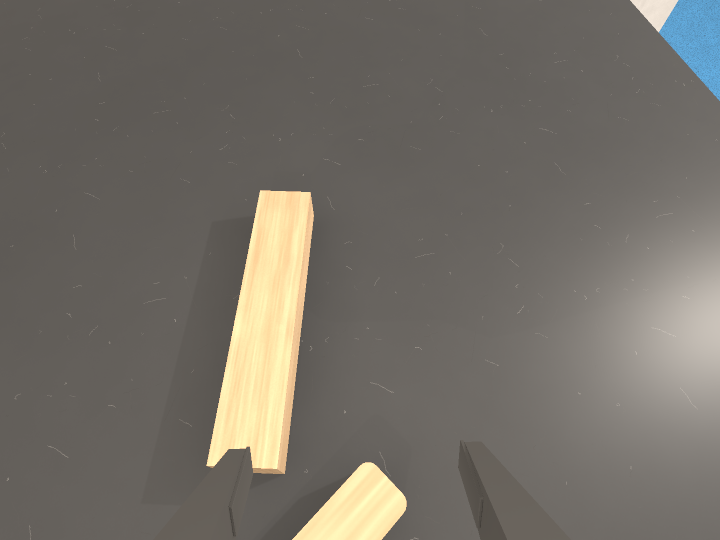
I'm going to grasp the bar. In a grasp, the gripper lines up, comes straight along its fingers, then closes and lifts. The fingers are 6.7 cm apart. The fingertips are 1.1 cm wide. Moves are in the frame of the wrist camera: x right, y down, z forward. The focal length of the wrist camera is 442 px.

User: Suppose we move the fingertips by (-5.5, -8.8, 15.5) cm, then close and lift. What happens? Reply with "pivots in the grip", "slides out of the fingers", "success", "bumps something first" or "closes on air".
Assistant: success

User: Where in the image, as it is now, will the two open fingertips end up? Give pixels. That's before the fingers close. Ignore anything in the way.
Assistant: (227, 229) and (326, 227)
